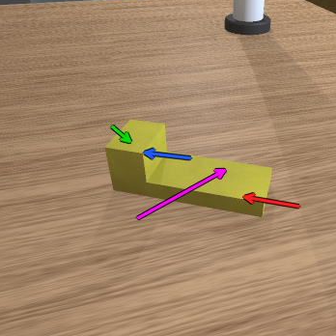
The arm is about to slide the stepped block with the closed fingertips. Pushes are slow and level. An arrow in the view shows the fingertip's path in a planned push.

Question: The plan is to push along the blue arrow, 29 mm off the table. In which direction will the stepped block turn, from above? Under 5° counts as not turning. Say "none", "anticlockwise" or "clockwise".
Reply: none
